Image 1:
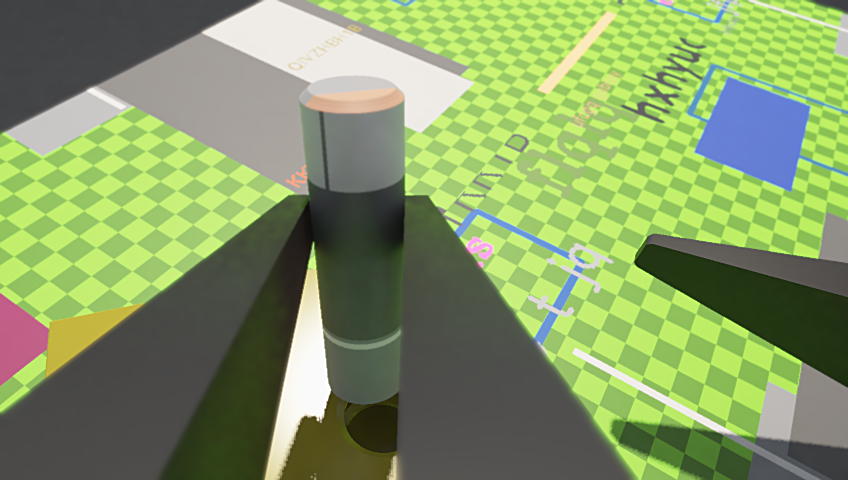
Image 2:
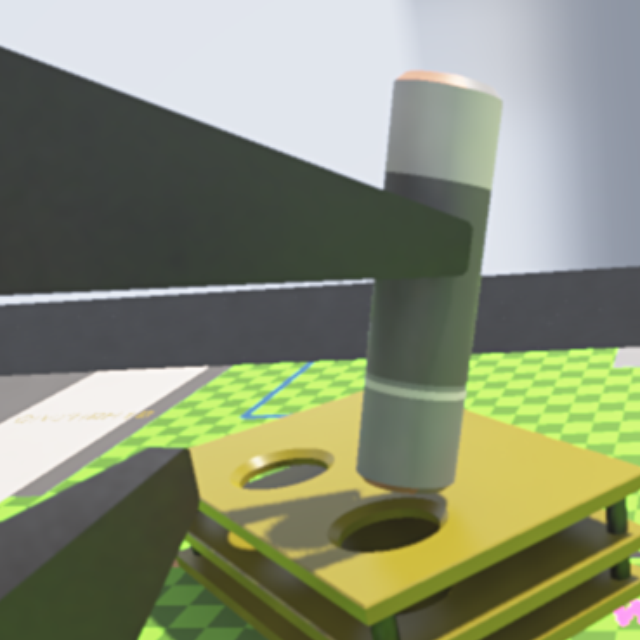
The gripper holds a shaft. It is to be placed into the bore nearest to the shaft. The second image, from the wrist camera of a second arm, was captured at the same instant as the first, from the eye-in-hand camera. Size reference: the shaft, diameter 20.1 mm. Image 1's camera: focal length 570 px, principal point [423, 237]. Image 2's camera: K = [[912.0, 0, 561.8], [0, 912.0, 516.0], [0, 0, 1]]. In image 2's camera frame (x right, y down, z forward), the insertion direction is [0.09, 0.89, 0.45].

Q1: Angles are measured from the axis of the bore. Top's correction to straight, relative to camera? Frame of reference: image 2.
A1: 7.5° toward the camera.

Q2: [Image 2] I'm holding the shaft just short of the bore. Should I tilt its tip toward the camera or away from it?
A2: Away from the camera.

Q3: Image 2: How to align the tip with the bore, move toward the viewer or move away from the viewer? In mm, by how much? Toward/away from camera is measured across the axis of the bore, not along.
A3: Toward, 6 mm

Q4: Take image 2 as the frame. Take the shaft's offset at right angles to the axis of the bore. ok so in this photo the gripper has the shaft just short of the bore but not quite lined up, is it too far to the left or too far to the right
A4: too far to the right

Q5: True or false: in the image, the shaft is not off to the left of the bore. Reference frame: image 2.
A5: True

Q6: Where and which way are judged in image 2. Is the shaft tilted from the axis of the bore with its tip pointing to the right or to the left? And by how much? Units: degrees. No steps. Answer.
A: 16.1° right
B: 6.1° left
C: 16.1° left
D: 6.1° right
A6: C

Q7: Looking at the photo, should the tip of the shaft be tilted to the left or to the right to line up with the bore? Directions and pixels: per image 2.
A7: To the right.

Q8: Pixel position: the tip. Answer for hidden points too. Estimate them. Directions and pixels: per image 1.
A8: [367, 379]

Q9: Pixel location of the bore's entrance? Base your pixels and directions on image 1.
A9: [383, 410]

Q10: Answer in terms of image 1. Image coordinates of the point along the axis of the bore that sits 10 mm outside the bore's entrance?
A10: [385, 392]

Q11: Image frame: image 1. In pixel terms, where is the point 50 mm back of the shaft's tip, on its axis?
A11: [358, 208]

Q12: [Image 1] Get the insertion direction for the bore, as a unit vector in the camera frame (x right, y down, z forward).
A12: [-0.09, 0.67, 0.74]

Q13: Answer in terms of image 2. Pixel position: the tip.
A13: [404, 482]

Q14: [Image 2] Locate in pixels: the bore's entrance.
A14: [388, 523]

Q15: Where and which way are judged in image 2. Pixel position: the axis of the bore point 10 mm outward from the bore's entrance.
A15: [379, 478]

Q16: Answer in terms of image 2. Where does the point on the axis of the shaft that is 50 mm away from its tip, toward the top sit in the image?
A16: [433, 229]

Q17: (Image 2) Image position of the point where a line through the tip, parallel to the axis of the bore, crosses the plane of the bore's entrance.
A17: [409, 507]

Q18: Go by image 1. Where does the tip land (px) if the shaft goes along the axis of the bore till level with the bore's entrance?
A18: [366, 389]
